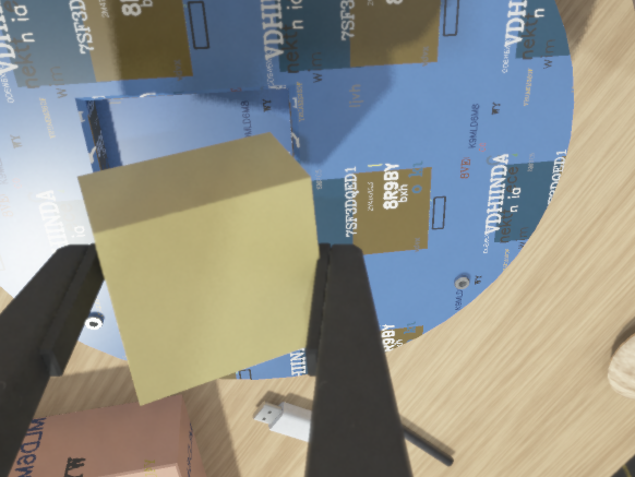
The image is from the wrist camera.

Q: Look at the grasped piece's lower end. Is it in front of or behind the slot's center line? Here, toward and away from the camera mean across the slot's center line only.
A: in front
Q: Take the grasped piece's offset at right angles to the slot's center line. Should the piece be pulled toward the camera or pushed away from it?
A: pushed
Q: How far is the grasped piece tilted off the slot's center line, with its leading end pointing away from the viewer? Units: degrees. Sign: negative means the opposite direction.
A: 9
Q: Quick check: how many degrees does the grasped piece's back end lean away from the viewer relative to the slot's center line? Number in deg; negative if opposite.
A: -9
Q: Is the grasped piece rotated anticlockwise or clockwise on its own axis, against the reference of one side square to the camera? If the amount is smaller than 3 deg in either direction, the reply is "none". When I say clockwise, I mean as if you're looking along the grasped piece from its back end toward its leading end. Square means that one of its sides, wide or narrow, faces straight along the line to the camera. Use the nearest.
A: clockwise
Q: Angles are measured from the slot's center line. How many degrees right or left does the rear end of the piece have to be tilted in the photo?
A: 15° left.
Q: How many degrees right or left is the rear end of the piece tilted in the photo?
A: 15° right.
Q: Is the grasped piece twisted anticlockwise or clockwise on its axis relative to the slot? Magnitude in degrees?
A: 2 deg anticlockwise
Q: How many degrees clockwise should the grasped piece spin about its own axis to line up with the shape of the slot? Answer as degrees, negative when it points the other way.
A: 2
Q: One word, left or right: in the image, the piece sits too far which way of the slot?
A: left
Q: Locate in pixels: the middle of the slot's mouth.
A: (201, 180)
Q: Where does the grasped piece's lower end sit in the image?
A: (194, 234)
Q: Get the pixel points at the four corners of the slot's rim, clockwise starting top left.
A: (84, 103), (289, 91), (299, 244), (121, 261)
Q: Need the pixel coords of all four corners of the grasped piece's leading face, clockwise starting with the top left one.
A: (76, 176), (269, 131), (289, 281), (120, 334)
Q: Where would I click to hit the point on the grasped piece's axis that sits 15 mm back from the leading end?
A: (214, 273)
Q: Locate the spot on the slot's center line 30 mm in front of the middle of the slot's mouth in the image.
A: (195, 268)
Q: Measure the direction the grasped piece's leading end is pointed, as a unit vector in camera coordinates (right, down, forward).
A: [-0.46, -0.40, 0.79]
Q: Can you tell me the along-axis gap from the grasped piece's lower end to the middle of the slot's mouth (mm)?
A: 23.0
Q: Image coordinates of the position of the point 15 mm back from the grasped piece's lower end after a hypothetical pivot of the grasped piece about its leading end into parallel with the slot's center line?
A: (190, 286)
